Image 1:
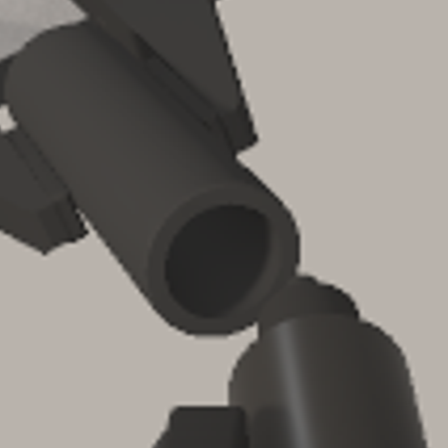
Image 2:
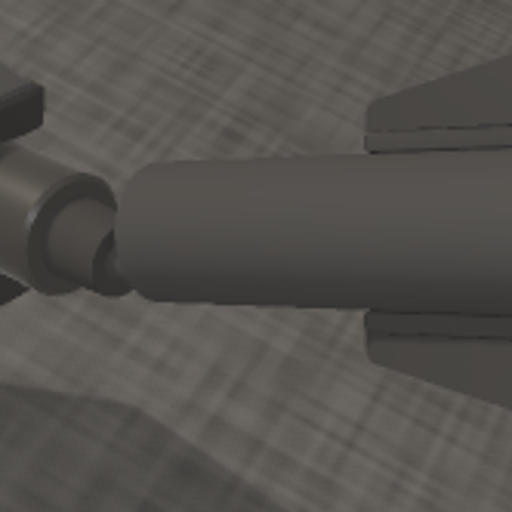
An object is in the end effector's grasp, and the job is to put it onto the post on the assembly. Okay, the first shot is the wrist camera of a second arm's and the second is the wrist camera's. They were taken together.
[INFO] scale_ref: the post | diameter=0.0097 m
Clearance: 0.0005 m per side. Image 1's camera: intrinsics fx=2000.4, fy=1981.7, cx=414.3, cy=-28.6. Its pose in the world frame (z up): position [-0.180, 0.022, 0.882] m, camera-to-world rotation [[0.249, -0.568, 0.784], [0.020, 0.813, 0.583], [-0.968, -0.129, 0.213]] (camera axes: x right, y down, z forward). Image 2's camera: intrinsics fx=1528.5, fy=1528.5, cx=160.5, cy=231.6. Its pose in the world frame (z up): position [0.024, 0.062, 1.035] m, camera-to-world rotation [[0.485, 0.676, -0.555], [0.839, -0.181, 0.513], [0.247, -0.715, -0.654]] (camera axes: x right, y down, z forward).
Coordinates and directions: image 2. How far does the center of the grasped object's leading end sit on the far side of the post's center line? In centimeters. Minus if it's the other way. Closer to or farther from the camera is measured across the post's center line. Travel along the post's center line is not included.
-0.5
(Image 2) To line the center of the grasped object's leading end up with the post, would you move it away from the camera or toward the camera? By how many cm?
away, 0.5 cm
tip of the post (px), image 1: [302, 287]
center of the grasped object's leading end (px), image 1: [223, 261]
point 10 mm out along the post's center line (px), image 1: [292, 225]
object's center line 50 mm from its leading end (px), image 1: [78, 95]
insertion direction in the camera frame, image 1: [0.15, 0.43, -0.89]
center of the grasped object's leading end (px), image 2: [159, 232]
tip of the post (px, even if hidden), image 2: [156, 276]
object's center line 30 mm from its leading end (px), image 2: [414, 232]
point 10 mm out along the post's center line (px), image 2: [222, 308]
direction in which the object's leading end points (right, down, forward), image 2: [-0.77, 0.00, 0.64]
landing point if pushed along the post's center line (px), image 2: [143, 225]
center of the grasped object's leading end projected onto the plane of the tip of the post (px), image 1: [225, 277]
